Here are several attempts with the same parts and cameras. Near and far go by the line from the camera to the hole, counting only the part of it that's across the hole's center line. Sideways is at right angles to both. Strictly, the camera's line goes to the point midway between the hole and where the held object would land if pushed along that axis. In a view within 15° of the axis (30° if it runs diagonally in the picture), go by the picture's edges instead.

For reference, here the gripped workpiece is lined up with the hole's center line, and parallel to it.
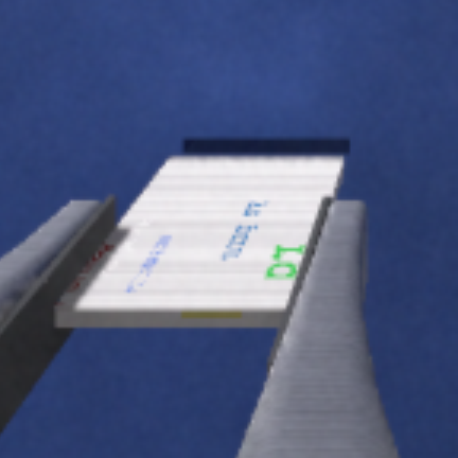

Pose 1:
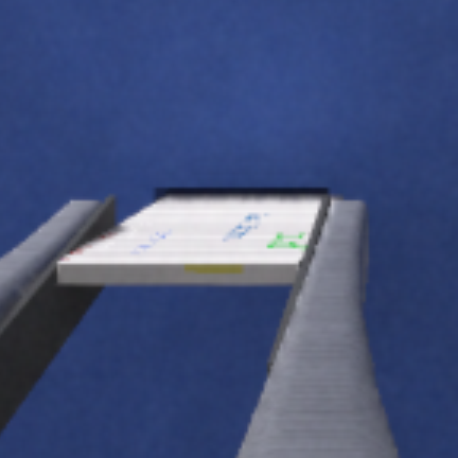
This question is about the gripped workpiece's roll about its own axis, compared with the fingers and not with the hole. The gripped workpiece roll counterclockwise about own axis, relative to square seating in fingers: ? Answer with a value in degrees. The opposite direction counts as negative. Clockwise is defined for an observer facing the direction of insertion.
0

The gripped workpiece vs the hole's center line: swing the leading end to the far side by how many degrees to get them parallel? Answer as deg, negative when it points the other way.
-11

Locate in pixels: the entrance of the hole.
(241, 196)

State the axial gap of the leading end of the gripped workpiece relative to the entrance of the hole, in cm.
0.18

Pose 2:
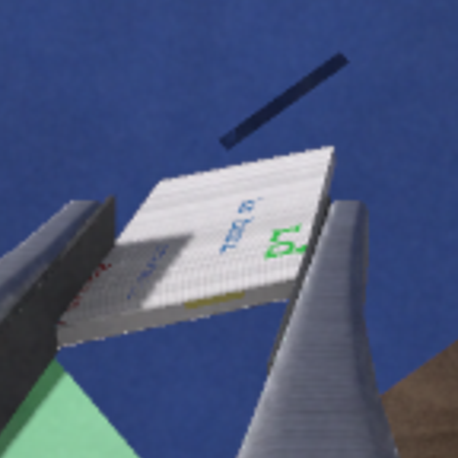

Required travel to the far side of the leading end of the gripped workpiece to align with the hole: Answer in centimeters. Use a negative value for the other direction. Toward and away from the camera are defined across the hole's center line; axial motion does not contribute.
-0.17

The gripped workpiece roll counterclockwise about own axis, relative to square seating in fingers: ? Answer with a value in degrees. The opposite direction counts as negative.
10

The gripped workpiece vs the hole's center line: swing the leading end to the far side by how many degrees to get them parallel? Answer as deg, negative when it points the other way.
-6

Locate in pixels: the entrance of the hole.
(283, 101)

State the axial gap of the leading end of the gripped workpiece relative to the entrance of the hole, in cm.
1.82

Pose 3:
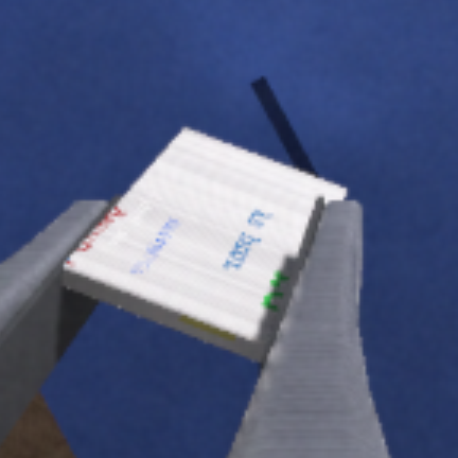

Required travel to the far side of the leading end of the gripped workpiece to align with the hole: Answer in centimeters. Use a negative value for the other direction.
0.04

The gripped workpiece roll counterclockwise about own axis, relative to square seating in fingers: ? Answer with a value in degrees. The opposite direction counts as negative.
-20

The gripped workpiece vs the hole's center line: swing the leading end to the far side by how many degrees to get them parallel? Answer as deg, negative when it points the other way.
1

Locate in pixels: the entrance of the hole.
(295, 151)

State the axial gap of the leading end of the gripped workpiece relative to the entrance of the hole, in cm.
0.80

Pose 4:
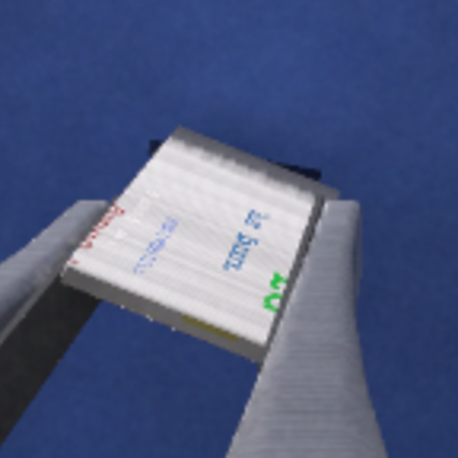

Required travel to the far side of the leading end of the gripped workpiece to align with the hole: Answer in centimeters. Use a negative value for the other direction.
0.20

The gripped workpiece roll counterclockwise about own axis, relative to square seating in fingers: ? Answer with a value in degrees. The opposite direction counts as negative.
-22

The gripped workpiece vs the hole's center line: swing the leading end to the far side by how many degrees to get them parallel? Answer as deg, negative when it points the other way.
-1

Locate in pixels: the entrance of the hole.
(234, 163)

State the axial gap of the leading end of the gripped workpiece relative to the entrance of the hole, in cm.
0.14

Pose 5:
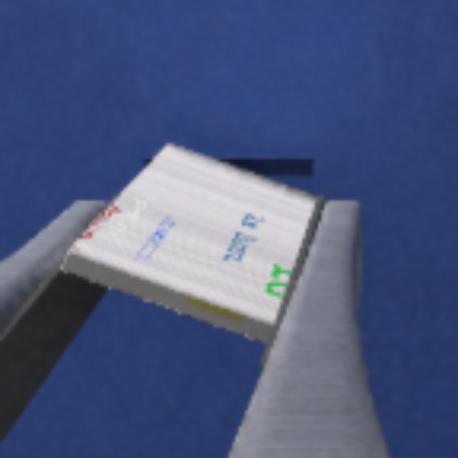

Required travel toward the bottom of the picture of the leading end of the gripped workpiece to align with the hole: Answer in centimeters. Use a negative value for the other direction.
0.01

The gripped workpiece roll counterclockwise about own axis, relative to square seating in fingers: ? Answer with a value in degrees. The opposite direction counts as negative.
-20

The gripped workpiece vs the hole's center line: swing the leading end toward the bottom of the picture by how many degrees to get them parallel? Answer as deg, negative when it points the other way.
-2

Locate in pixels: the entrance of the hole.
(229, 167)

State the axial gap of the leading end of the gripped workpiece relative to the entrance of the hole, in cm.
0.44

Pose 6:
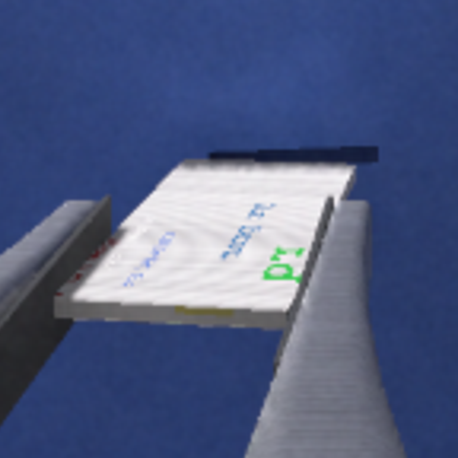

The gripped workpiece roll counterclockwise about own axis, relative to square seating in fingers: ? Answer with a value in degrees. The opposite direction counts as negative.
0

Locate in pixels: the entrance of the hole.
(293, 157)

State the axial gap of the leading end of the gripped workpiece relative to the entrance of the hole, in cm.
0.35
